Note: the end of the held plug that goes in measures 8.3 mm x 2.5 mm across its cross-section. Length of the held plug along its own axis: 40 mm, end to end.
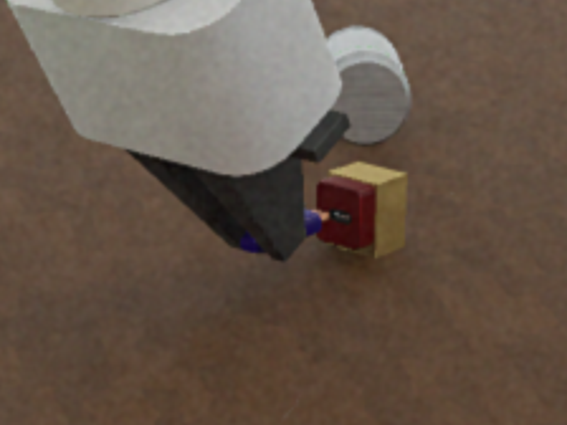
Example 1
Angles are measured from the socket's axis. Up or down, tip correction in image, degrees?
Down 3°
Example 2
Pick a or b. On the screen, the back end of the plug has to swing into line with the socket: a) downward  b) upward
b
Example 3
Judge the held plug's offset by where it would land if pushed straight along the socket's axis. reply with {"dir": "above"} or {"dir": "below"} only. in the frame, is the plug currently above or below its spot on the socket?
{"dir": "above"}
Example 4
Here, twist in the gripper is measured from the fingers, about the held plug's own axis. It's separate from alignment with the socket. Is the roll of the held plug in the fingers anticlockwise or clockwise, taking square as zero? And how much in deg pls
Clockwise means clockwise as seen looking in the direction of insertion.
Can't tell exactly from this view: somewhere between 21° clockwise and 14° anticlockwise. A closer look or another angle would help.
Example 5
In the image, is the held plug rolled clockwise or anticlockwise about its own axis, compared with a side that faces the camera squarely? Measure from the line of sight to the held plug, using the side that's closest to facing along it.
clockwise
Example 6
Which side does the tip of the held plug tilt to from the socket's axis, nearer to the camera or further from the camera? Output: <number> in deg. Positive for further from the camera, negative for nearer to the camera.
0
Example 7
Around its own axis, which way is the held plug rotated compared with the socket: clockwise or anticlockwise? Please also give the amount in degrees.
Hard to tell from this view: probably between 13° clockwise and 22° anticlockwise. I'd look again from closer, or from another side.
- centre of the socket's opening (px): x=340, y=216
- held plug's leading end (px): x=320, y=214
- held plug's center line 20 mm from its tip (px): x=285, y=229
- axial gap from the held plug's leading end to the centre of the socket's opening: 1.00 cm
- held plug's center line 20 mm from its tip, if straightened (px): x=284, y=227
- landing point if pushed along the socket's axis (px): x=338, y=208
